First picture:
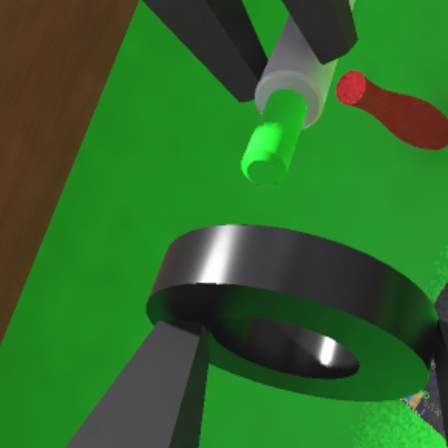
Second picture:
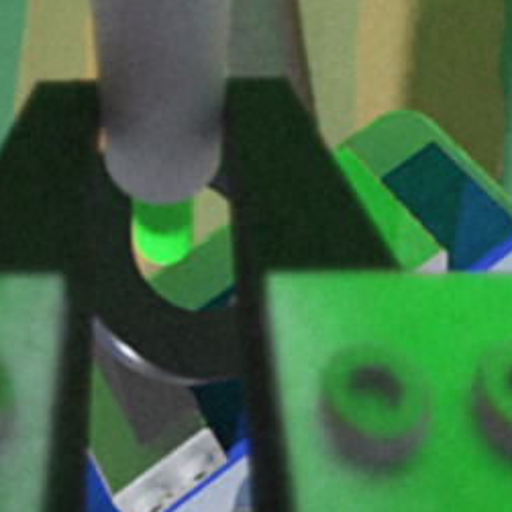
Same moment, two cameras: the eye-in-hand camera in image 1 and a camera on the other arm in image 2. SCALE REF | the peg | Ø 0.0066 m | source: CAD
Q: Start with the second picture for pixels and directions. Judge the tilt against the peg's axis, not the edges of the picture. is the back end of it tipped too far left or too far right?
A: left
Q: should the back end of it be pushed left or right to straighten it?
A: right
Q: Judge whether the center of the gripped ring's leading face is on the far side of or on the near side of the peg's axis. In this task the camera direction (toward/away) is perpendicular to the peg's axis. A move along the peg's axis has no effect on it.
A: far side
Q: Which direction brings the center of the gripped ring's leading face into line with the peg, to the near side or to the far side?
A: near side
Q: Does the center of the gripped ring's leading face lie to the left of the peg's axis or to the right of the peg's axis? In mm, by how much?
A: right, 4 mm
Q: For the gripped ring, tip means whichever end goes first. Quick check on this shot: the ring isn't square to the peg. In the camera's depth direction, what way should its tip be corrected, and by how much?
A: Away from the camera, 13°
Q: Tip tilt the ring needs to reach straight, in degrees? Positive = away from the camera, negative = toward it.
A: +13°
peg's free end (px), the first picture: (262,172)
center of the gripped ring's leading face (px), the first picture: (299,295)
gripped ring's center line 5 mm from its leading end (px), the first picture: (289,332)
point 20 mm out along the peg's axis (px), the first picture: (225,271)
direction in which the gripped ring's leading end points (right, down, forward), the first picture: [0.24, -0.84, 0.48]
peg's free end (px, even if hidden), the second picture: (163,238)
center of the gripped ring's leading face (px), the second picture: (199,237)
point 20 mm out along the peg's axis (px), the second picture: (165,307)
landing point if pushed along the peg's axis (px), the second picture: (202,169)
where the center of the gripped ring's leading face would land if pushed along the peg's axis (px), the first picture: (321,205)
